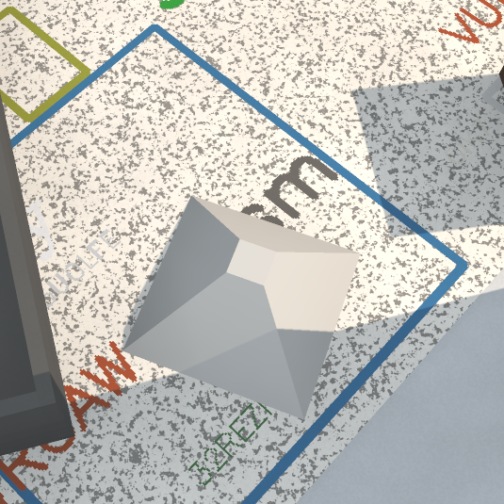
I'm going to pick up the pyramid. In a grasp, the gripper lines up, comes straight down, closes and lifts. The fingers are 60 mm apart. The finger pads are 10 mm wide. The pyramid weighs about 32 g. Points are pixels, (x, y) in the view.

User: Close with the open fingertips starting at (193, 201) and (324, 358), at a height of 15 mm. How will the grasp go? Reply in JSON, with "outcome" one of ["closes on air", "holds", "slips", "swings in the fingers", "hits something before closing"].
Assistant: {"outcome": "slips"}
